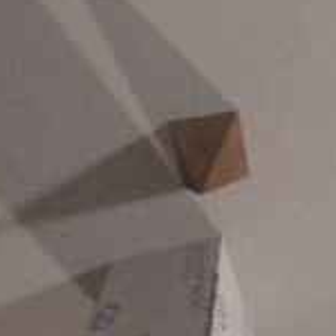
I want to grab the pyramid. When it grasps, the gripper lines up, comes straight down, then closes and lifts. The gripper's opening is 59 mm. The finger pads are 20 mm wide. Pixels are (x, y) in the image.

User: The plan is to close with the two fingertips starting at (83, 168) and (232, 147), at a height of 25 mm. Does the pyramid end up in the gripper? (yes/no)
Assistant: yes
